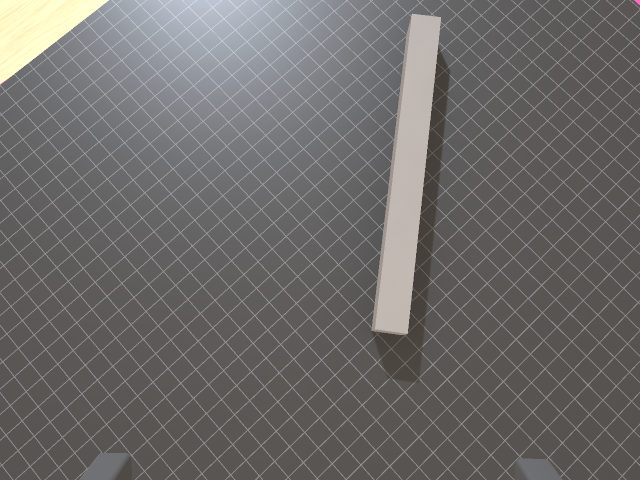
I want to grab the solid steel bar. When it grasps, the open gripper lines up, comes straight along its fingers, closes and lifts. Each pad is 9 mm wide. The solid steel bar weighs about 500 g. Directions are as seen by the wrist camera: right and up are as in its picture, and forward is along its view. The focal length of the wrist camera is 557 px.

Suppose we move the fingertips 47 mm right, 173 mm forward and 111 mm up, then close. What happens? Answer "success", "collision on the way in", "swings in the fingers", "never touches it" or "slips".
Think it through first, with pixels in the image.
Open fingertips: (319, 149) and (491, 150)
Their height above the table: 8 mm
Way in: clear.
The fingers overlap it by 15 mm from their tips.
Width at the pads: 17 mm
Once gripped, the pads press on it about 5° from head-on.
Weight: about 500 g
Center of mass: (407, 170)
The pads can hold that.
Answer: success

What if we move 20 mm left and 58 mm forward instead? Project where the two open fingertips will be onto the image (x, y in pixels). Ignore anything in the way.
(130, 406) and (401, 410)

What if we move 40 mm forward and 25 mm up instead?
(173, 347) and (471, 350)

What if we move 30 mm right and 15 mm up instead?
(249, 417) and (631, 422)
